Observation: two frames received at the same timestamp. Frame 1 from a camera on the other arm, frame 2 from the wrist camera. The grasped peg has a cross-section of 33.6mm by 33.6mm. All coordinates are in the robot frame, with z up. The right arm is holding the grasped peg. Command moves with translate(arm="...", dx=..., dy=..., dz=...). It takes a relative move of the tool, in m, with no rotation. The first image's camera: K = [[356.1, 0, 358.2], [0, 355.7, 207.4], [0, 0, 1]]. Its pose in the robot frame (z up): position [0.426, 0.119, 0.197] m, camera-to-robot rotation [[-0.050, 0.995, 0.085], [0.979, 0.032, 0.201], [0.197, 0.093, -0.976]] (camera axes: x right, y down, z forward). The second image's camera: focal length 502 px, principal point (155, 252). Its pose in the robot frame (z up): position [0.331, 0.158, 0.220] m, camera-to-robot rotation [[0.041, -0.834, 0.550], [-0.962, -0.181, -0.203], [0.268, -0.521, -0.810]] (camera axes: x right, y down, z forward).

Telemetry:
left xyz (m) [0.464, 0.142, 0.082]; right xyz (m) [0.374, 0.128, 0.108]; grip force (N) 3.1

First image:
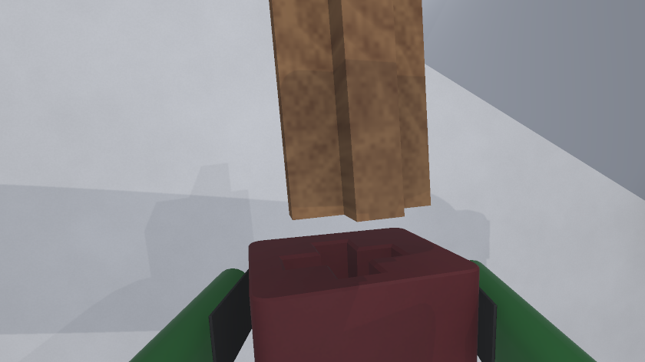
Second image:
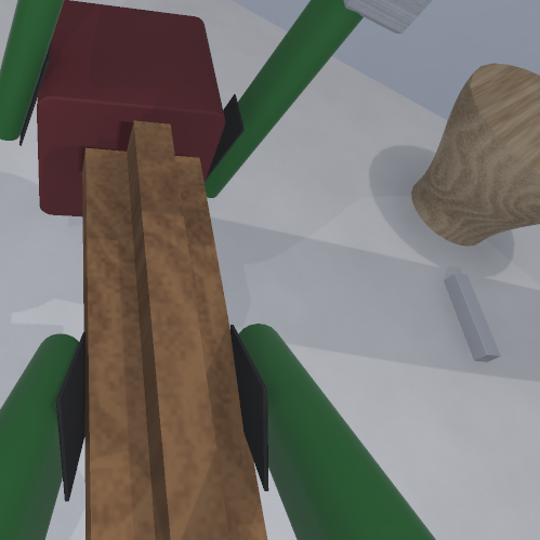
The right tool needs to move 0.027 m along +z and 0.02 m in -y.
translate(arm="right", dx=0.000, dy=-0.020, dz=0.027)

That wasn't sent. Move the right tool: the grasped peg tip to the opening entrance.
translate(arm="right", dx=0.015, dy=-0.001, dz=-0.017)
